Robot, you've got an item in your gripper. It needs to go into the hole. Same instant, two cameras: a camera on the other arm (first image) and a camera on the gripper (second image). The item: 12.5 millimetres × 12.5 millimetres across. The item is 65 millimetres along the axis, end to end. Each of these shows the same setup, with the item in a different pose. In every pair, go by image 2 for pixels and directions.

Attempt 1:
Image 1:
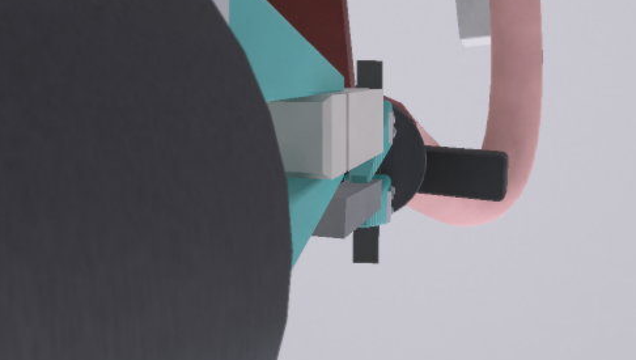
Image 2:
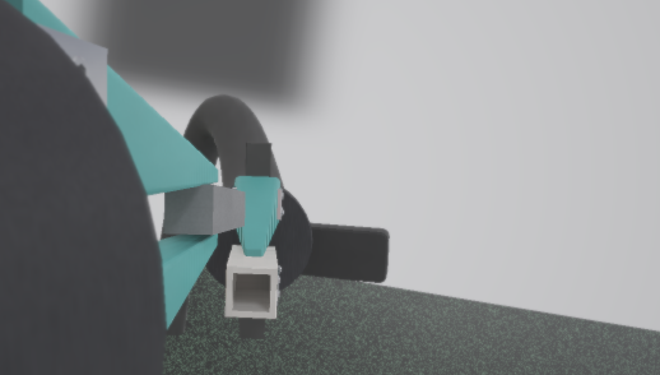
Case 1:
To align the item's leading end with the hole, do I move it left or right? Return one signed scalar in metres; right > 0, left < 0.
0.0085
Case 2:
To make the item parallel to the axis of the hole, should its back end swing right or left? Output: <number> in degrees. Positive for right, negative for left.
5.3
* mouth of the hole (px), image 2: [251, 292]
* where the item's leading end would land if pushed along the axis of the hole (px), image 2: [228, 208]

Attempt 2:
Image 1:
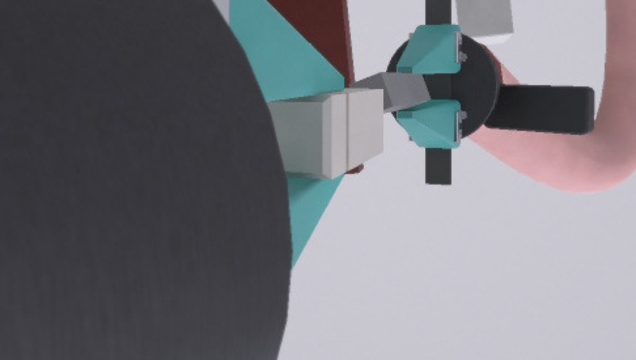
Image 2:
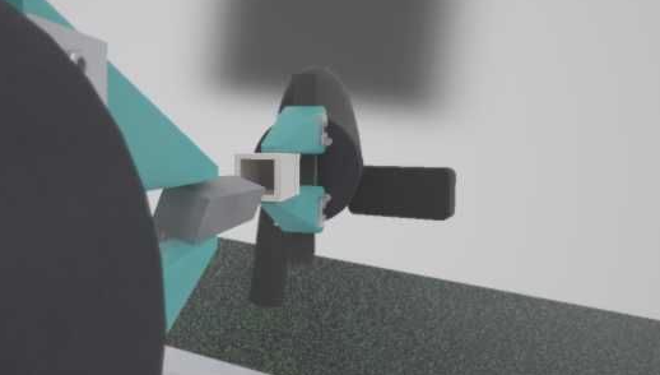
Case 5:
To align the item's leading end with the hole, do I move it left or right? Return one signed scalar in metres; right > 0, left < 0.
0.0002
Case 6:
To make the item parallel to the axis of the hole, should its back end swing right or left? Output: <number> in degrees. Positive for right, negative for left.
-1.0
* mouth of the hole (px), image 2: [257, 176]
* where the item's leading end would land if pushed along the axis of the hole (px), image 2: [256, 193]

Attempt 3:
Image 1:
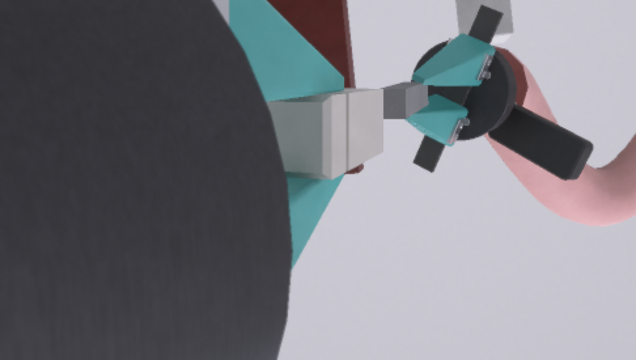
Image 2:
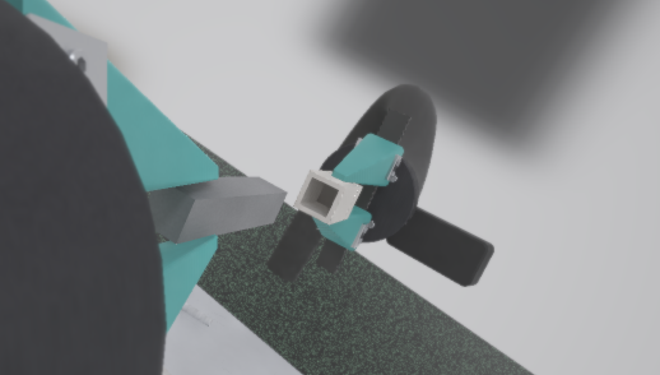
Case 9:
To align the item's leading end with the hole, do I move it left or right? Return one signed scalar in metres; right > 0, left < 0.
0.0040
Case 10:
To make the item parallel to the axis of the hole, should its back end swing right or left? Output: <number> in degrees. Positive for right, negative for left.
3.0
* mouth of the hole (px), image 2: [319, 197]
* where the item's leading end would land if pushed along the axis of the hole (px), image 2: [310, 195]

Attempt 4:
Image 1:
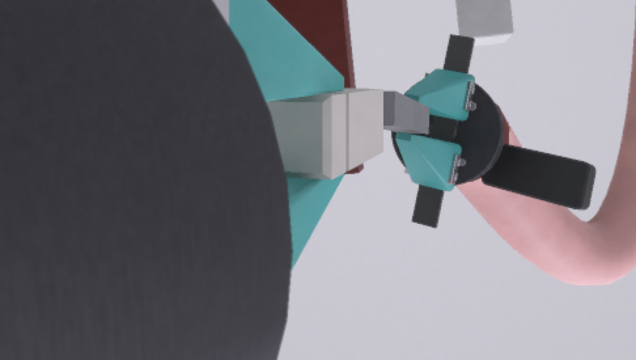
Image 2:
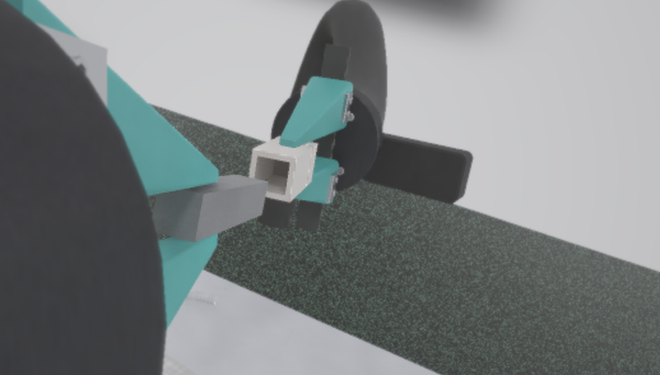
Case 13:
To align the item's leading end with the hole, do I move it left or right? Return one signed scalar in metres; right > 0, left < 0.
0.0005
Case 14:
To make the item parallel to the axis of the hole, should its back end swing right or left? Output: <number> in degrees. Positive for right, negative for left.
-1.6
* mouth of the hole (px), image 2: [271, 175]
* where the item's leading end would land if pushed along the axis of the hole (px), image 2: [270, 179]

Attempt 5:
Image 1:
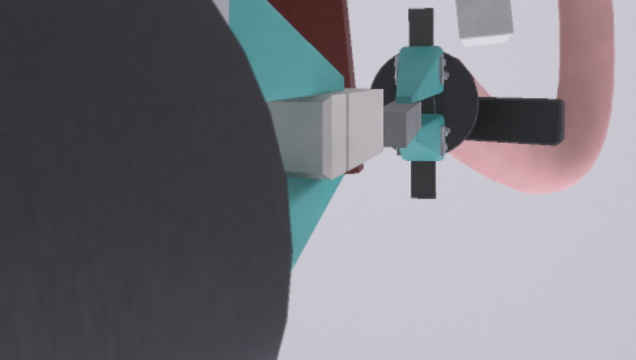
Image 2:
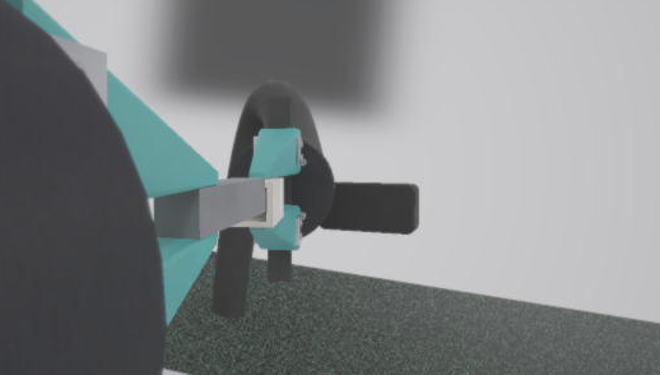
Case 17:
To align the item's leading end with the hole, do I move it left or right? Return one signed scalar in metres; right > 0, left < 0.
-0.0041
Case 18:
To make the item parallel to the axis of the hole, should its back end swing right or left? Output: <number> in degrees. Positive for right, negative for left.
6.8
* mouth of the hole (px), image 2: [249, 204]
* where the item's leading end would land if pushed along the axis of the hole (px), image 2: [259, 190]
